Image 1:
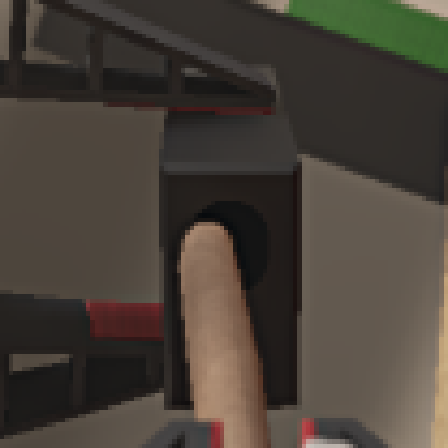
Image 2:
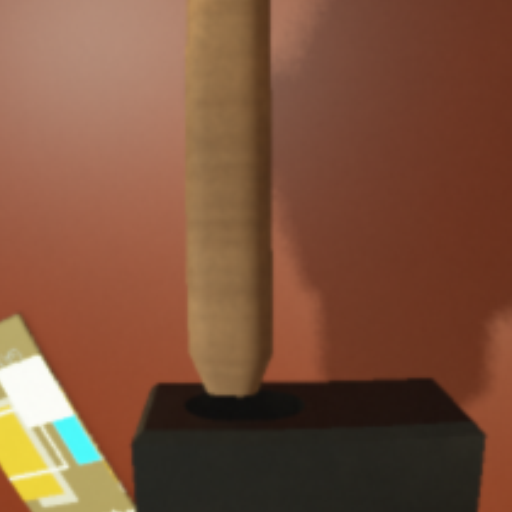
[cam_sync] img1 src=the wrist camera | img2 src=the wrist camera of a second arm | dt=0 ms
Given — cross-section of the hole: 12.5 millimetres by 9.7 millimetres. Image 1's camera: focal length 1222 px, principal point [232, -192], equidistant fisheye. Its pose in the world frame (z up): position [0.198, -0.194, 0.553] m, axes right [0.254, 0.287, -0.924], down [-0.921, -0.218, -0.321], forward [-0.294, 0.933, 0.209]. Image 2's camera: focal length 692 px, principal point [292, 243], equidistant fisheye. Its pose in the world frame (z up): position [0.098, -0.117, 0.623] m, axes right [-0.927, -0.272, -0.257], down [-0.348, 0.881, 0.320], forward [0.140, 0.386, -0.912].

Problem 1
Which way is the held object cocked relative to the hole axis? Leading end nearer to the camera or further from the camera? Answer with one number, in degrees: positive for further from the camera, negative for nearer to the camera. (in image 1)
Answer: 1

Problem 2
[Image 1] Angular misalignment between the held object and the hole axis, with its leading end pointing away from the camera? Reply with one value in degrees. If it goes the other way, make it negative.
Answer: 1

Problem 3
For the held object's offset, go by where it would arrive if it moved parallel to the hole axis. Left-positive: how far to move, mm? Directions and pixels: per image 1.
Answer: -3 mm

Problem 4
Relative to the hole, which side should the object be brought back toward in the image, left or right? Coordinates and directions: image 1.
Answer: Right

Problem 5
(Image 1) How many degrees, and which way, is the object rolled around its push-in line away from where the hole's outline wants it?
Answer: 11° clockwise.

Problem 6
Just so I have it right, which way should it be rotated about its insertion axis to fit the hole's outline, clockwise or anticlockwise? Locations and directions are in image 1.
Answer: Anticlockwise

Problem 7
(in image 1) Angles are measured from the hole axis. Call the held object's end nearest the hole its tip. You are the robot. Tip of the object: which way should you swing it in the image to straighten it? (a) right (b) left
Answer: a

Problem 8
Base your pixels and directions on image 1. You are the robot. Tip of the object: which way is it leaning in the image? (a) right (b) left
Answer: b

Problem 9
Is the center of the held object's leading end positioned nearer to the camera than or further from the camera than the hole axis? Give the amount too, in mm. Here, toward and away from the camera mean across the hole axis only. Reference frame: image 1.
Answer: nearer, 1 mm

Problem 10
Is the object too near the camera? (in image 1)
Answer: Yes
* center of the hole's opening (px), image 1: [229, 247]
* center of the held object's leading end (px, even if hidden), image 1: [203, 245]
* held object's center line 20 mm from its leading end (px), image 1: [213, 304]
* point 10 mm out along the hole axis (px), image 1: [230, 275]
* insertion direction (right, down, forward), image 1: [-0.03, 0.02, 1.00]
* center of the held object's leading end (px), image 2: [232, 390]
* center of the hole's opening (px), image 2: [244, 404]
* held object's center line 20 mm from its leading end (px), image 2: [228, 186]
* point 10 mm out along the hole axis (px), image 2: [244, 310]
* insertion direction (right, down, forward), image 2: [-0.01, 0.99, 0.11]
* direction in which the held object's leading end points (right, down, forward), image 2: [0.01, 1.00, 0.06]
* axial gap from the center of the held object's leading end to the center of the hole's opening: 3 mm
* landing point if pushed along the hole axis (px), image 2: [232, 414]
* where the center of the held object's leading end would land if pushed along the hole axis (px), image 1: [203, 238]

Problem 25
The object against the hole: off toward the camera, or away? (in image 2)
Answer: toward the camera
